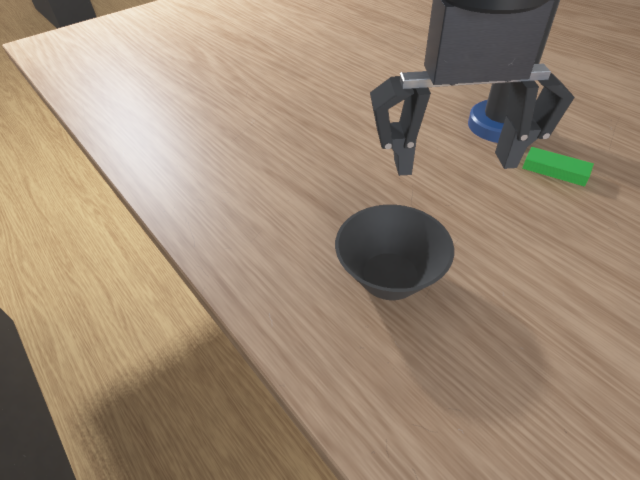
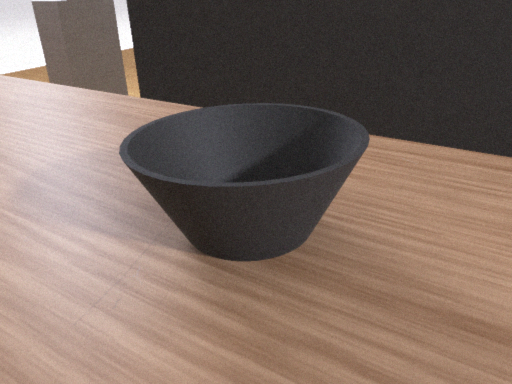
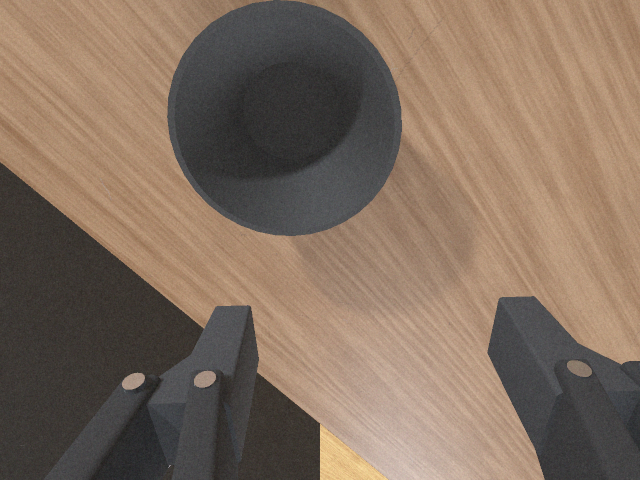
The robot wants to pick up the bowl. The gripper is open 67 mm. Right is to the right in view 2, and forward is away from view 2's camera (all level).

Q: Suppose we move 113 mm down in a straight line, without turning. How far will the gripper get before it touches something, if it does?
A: All the way
